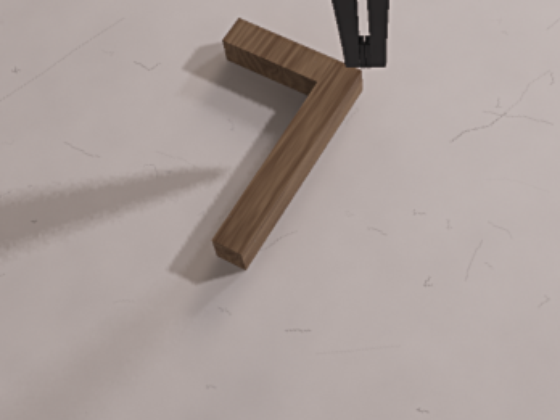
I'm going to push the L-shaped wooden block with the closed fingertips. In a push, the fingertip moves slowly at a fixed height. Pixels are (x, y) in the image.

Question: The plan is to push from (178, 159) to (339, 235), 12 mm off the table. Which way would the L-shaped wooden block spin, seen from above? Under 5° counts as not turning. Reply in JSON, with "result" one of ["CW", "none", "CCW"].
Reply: {"result": "CCW"}
